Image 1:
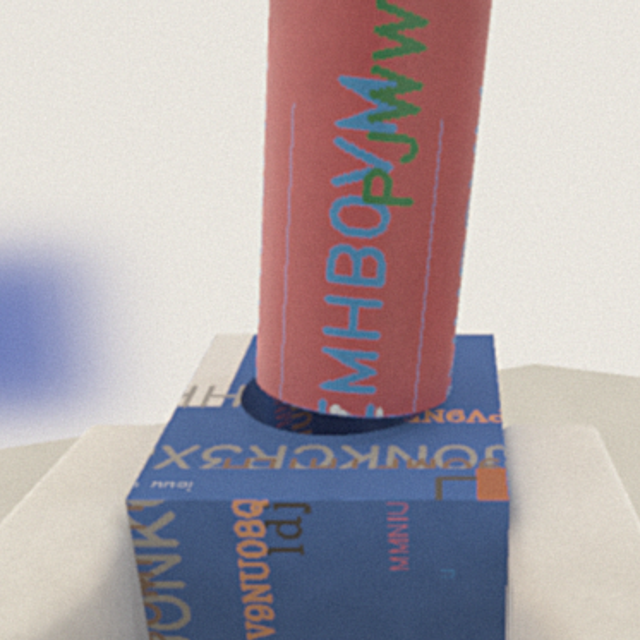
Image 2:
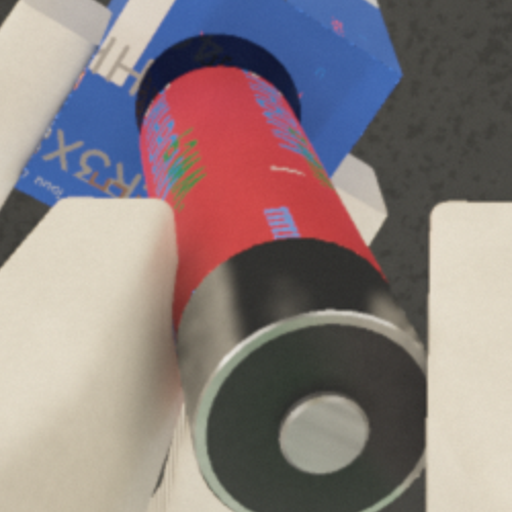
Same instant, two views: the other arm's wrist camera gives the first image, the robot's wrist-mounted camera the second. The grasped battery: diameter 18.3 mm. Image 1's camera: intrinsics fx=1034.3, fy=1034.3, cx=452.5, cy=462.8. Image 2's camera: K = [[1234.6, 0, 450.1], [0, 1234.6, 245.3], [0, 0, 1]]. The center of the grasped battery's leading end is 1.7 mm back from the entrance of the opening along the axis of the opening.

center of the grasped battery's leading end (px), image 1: (353, 385)
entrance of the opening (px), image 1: (340, 391)
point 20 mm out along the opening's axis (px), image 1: (328, 185)
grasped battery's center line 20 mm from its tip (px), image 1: (369, 169)
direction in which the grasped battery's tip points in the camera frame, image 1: [-0.11, 0.92, 0.39]
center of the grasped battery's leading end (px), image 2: (219, 141)
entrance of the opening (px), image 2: (218, 113)
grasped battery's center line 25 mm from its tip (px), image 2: (248, 220)
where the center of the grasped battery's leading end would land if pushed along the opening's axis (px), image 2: (220, 136)
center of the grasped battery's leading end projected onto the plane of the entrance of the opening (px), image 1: (354, 401)
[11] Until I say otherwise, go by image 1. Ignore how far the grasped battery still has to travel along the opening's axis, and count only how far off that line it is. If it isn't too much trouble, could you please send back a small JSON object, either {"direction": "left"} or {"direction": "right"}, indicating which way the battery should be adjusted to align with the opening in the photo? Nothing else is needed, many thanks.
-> {"direction": "left"}
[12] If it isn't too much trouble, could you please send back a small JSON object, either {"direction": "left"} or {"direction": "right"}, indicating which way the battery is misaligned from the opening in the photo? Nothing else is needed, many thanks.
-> {"direction": "right"}
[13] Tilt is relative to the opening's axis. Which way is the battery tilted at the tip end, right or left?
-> Left
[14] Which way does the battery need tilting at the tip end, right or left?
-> Right
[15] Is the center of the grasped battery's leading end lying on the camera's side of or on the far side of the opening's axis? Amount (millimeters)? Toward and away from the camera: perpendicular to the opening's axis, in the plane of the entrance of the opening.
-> 3 mm to the camera's side
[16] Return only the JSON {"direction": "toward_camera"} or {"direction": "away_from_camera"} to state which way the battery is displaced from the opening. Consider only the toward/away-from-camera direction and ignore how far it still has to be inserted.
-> {"direction": "toward_camera"}
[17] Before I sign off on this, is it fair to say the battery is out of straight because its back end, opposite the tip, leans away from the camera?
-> Yes
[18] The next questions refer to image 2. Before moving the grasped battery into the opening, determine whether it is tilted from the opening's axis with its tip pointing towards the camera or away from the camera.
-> away
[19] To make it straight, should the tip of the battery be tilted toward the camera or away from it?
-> The tip should be tilted 2° toward the camera.
